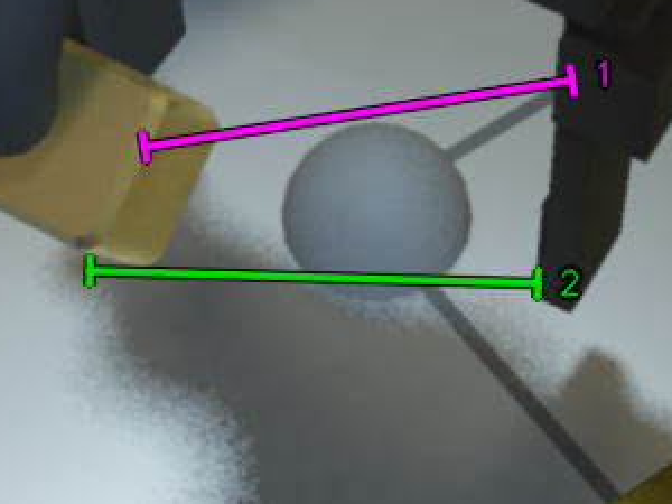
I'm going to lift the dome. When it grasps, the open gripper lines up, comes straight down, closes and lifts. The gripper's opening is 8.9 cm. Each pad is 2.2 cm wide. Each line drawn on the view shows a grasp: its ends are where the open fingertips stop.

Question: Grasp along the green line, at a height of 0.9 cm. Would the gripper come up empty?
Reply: Yes.
